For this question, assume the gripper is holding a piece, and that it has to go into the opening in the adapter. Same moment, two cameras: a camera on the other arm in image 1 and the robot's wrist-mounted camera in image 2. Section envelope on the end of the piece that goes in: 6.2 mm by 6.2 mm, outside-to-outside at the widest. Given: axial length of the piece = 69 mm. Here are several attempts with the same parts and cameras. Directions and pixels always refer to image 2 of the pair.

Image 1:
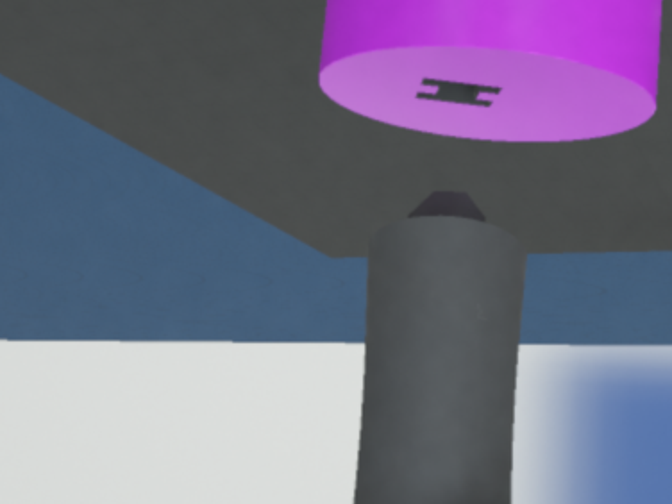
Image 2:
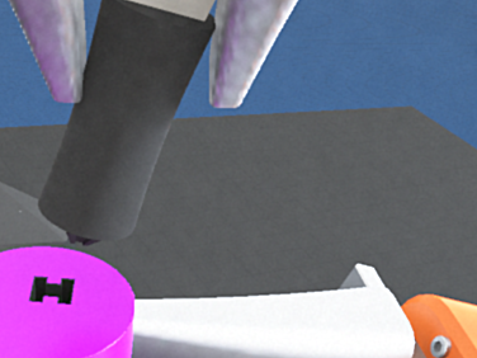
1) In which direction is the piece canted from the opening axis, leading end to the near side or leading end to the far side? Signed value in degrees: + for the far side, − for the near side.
1.0
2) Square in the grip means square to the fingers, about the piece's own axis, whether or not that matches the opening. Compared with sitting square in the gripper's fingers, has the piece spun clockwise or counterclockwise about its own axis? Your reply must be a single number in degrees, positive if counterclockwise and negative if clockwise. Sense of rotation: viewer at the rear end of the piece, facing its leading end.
12.3
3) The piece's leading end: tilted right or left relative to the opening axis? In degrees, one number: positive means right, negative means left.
-14.6
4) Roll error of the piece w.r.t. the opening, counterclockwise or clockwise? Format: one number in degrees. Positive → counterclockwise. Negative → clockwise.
12.2
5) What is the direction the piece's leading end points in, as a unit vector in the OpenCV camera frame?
[-0.31, 0.77, 0.56]

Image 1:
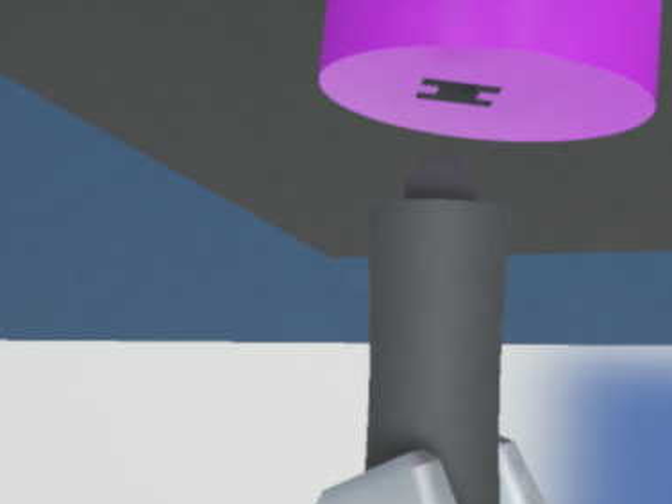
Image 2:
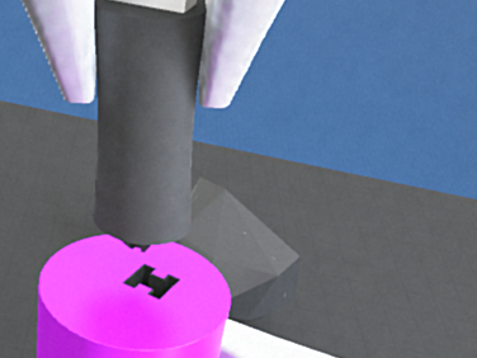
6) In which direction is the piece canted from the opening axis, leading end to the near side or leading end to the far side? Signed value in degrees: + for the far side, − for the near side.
2.3
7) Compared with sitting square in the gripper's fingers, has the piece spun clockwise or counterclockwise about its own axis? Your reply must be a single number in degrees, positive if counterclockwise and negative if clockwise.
-24.3
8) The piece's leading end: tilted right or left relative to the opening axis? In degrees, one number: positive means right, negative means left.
3.9
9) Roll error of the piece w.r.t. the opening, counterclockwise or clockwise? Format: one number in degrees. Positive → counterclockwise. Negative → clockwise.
5.8
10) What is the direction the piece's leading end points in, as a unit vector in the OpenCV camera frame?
[-0.02, 0.80, 0.60]

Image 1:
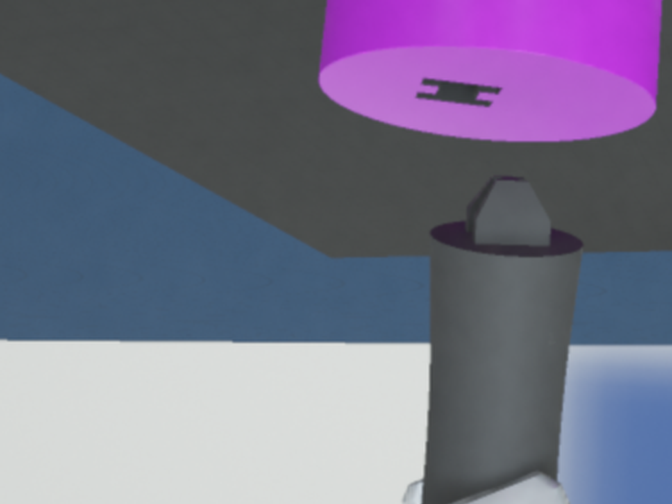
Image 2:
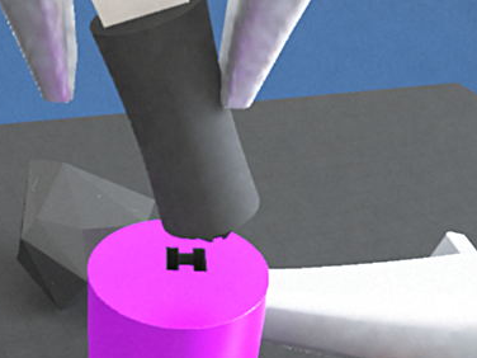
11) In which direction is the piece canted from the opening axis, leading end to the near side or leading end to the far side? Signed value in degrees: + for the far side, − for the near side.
6.1
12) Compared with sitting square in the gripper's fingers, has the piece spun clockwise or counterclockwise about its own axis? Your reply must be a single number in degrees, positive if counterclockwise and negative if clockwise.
0.7
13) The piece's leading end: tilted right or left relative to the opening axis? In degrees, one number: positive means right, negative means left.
18.5
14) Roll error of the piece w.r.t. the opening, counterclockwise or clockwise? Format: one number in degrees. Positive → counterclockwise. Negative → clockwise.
0.0
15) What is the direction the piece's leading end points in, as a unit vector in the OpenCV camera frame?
[0.31, 0.73, 0.61]

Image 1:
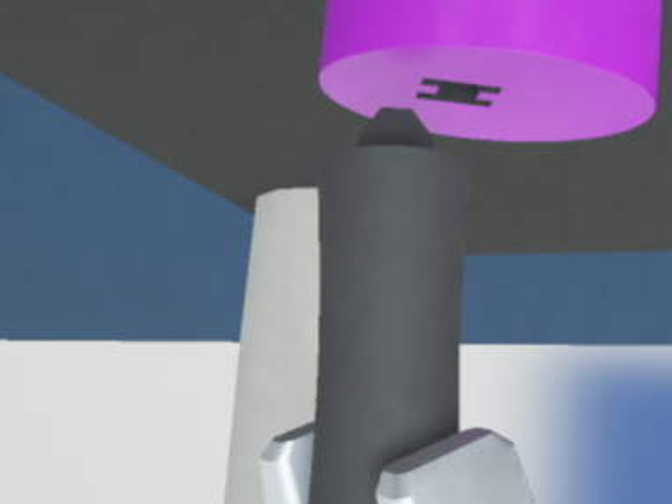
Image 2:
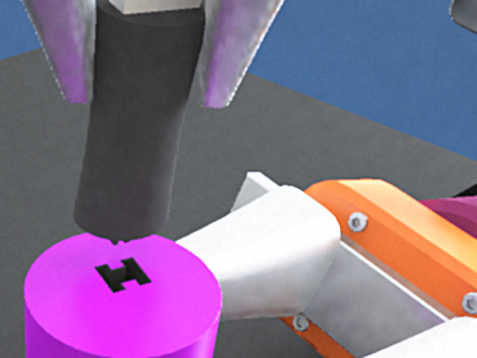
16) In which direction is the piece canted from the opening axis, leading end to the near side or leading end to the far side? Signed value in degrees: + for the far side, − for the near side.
2.0
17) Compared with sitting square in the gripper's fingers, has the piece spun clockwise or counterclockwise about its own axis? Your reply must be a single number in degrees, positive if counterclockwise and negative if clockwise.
30.6
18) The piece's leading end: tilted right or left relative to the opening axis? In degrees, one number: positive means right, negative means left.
-4.2
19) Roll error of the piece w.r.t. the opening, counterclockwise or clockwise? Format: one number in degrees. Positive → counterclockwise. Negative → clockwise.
1.9
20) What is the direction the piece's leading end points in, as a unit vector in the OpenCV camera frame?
[-0.13, 0.75, 0.64]
